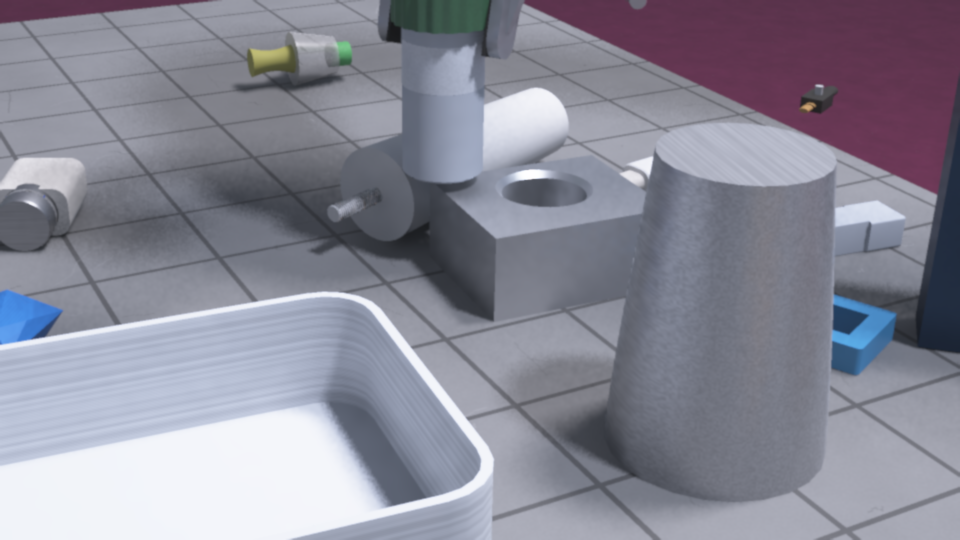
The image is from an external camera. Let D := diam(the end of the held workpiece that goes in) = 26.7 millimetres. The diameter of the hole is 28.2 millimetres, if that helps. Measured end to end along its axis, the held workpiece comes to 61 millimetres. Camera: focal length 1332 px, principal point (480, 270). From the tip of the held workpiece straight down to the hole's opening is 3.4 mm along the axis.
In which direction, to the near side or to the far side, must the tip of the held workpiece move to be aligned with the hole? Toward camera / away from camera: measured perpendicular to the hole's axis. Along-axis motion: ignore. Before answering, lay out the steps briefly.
Leading end at (442, 170), hole at (544, 188)
Gap along the axis ≈ 3.4 mm
Pushed straight in, it lands at (442, 179)
Its miss has a component of 6.0 px to the far side
Scale that way ≈ 1.13 px/mm
Offset = 6.0 / 1.13 = 5.3 mm
So: near side
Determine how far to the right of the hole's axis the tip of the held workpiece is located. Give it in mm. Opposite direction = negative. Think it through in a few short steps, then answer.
Leading end at (442, 170), hole at (544, 188)
Gap along the axis ≈ 3.4 mm
Pushed straight in, it lands at (442, 179)
Its miss has a component of 101.9 px left
Scale that way ≈ 3.02 px/mm
Offset = 101.9 / 3.02 = 33.7 mm
So: -33.7
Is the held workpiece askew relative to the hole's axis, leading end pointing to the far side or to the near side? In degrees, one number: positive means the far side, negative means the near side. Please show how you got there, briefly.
If it were straight, the held workpiece would be seen about 69° from end-on
It's seen about 69° from end-on
Its back end leans 69 - 69 = 0°
So: 0
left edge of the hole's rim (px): (501, 187)
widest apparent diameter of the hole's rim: 85 px
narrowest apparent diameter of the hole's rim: 32 px
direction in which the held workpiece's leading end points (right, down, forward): [-0.02, 0.90, 0.43]
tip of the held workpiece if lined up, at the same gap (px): (544, 178)
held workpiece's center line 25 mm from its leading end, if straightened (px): (443, 97)
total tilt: 0°
